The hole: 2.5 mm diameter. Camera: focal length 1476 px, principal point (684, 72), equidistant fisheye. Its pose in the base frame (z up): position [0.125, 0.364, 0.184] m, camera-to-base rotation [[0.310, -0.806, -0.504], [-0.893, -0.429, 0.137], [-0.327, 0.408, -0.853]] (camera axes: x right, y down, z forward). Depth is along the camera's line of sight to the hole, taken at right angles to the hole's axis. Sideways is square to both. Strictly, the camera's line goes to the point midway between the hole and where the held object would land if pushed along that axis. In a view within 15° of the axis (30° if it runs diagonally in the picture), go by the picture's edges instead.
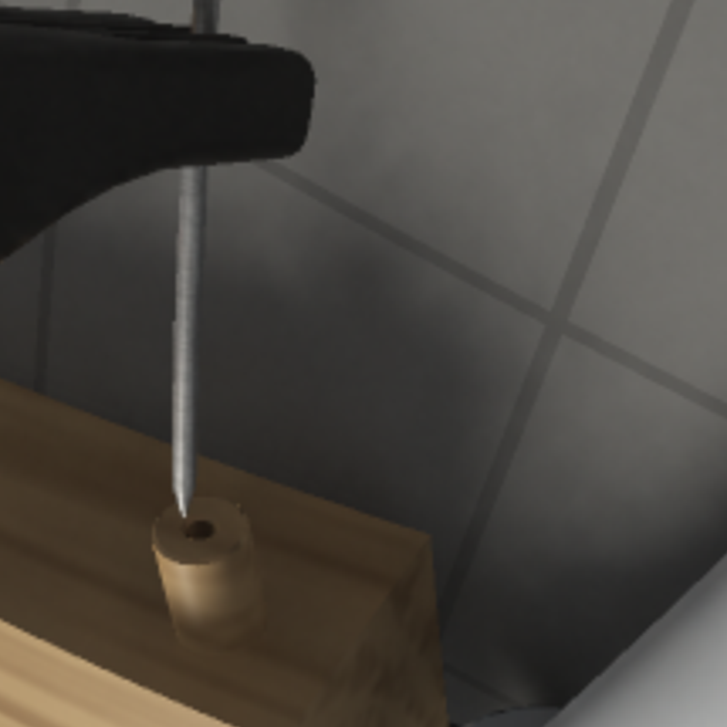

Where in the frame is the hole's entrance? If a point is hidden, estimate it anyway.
(199, 526)
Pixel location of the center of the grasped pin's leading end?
(184, 516)
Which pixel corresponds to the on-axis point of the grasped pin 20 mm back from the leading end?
(188, 305)
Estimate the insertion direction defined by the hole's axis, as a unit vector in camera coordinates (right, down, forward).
[-0.05, 0.89, 0.45]
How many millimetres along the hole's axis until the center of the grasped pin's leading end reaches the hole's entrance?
1.9 mm
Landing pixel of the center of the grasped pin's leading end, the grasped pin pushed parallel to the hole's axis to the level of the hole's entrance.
(187, 532)
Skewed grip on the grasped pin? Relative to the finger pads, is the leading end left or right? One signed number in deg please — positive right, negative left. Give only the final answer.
0
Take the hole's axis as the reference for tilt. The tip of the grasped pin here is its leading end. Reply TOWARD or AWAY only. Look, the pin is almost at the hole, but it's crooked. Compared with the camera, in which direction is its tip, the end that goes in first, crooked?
TOWARD
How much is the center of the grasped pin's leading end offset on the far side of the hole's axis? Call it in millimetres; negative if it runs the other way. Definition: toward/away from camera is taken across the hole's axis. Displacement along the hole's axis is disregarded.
-0.4
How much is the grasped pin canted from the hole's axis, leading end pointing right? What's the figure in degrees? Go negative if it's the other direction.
-11
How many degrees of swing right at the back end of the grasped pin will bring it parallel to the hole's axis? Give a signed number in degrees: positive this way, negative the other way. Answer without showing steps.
-11
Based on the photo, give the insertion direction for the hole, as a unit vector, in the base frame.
[-0.96, -0.28, 0.00]
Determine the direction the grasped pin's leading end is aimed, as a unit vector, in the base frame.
[-0.92, -0.27, 0.28]
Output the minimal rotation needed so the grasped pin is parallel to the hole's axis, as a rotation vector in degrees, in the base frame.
[5, -16, 0]
